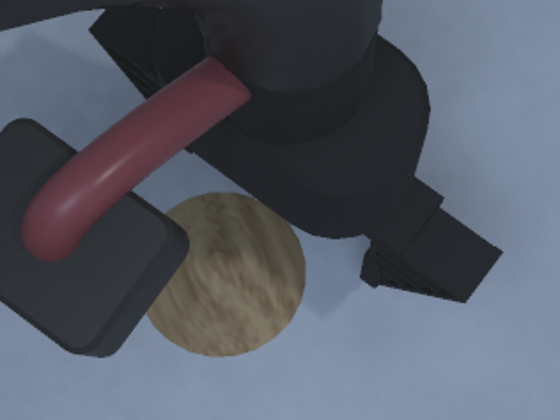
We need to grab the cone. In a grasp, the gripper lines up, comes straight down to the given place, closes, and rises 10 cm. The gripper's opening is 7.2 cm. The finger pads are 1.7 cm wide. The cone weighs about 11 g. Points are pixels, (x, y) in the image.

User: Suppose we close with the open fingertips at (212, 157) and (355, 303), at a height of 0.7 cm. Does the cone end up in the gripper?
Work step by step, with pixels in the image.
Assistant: Way in: clear.
The fingers overlap it by 0.1 cm from their tips.
They meet a corner or a slope.
That's too steep for friction to hold.
Answer: No
